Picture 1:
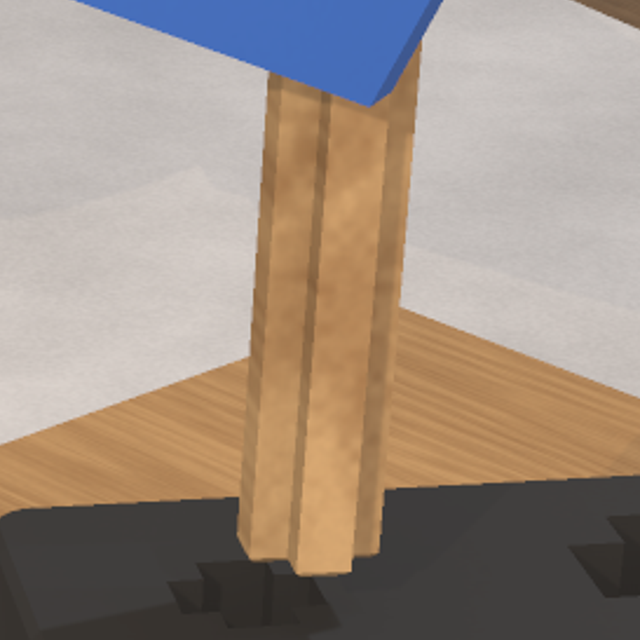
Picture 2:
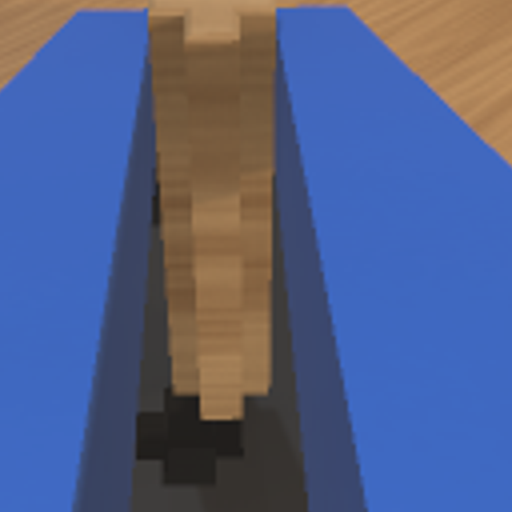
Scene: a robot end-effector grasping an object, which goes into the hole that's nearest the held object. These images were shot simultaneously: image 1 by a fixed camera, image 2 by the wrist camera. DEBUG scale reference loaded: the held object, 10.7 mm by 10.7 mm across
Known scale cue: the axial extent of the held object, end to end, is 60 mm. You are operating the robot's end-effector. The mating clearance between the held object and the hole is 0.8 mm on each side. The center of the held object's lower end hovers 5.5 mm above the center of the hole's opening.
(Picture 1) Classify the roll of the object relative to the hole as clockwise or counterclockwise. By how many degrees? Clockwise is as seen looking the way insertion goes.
Clockwise, 1°
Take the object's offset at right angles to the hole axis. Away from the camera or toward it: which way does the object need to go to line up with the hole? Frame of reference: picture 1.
away
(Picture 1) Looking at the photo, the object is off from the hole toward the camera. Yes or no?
Yes
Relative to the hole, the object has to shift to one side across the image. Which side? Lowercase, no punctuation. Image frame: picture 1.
left
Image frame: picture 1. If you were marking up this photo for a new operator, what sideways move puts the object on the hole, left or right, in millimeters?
Left, 4.7 mm
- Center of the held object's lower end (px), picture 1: (307, 549)
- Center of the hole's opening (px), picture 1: (247, 593)
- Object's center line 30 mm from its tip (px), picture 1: (333, 201)
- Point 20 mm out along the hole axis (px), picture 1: (260, 369)
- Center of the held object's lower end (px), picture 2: (221, 378)
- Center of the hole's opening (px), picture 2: (189, 434)
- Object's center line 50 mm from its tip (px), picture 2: (213, 75)
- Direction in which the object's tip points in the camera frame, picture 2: [0.02, 0.75, 0.67]
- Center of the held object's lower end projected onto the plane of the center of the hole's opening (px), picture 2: (221, 403)
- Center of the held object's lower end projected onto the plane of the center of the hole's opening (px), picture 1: (303, 610)
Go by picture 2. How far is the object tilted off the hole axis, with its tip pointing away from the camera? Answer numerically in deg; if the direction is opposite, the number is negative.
-1
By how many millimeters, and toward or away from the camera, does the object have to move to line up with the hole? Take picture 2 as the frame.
3.8 mm toward the camera.
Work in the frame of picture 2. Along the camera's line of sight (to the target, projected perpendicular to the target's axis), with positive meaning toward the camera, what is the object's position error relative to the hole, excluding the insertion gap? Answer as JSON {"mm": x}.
{"mm": -3.8}
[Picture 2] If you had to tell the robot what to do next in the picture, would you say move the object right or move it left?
I'd say move it left.
